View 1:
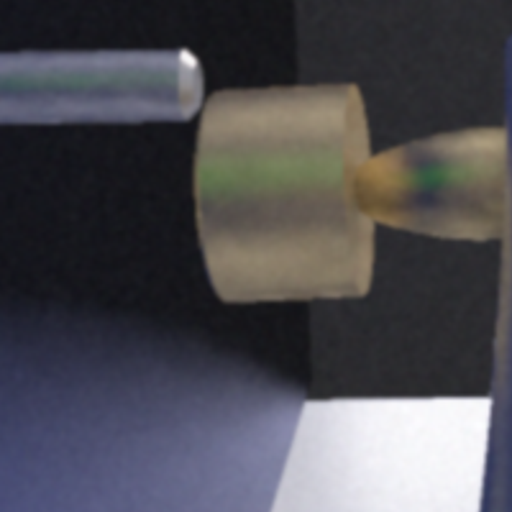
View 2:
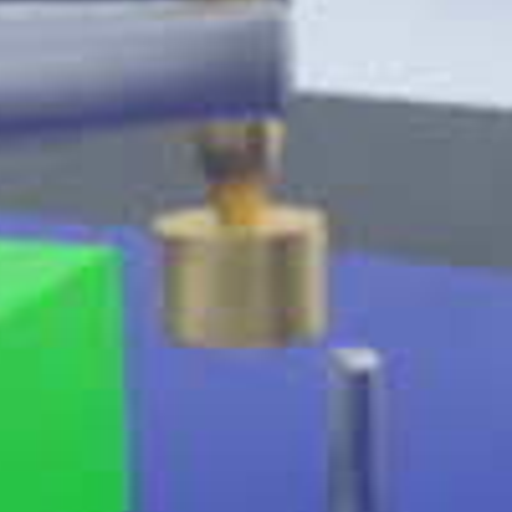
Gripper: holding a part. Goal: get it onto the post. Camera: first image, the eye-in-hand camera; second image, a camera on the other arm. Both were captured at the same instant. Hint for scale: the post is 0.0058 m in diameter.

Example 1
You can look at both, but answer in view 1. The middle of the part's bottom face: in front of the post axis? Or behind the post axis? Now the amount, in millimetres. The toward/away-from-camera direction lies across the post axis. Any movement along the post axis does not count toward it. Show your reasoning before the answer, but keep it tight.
View 1: leading end at (220, 196), post at (197, 85)
View 2: leading end at (242, 332), post at (352, 352)
Let g be the gap along the axis, d the offset away from view 1's camera, and s the offset downward in view 1
s ≈ 9.0 mm
In view 1 it looks 1.6 mm out along the axis: 0.98 g + 0.19 d - 0.01 s = 1.6
In view 2 it looks -10.7 mm across the axis (right is positive): 0.74 d - 0.67 s = -10.7
Solving: g = 2.9 mm, d = -6.3 mm
Answer: 6.3 mm in front
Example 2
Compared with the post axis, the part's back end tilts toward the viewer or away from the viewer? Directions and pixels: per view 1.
Toward
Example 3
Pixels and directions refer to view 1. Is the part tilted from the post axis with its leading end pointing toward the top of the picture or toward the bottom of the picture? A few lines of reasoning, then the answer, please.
Leading end at (220, 196)
20 mm back along its center line: (475, 183)
If it were straight, that would be at (475, 192)
The difference has a component of 9.3 px toward the top of the picture
At about 12.84 px/mm, that's 9.3 / 12.84 = 0.7 mm
Its back end leans asin(0.7 / 20) = 2° that way, so its leading end points toward the bottom of the picture
Answer: Down
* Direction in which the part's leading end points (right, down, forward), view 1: [-1.00, 0.05, 0.06]
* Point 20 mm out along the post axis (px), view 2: (349, 152)
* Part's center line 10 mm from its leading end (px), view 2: (239, 231)
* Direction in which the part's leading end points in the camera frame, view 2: [0.04, 0.96, 0.28]
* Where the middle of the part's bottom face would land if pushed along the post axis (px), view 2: (243, 360)
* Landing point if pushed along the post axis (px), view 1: (183, 197)
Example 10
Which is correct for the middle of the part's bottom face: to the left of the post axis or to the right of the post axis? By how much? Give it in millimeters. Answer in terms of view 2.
10.8 mm left
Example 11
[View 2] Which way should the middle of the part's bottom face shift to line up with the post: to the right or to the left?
Right
